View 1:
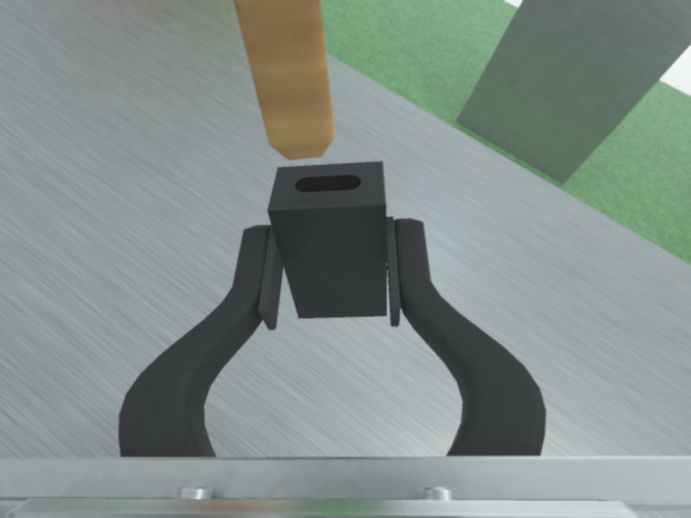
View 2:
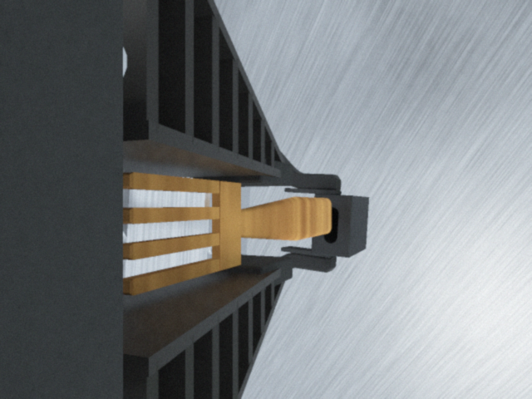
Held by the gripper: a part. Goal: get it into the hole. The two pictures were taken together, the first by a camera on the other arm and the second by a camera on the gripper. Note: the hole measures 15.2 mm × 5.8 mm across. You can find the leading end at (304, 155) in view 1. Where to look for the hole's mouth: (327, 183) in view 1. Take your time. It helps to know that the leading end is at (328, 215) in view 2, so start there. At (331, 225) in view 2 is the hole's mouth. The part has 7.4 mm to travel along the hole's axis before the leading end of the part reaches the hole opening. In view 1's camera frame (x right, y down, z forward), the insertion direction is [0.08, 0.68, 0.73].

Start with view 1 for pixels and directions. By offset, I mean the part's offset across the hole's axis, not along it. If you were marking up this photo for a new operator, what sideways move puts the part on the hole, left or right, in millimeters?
Right, 4.1 mm

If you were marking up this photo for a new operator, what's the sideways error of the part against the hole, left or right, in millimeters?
Left, 4.1 mm

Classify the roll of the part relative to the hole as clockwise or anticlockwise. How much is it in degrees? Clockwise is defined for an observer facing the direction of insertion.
anticlockwise, 4 degrees

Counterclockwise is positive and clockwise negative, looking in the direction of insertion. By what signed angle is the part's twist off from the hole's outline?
+4°

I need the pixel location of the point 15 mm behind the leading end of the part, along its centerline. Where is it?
(292, 85)

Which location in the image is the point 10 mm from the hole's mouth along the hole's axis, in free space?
(322, 144)

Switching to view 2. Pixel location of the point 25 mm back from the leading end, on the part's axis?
(310, 217)

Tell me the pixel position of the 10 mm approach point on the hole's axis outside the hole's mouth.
(325, 226)

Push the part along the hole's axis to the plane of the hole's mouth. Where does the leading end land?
(332, 215)

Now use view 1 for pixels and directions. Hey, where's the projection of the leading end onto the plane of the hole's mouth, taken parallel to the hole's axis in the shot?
(309, 183)
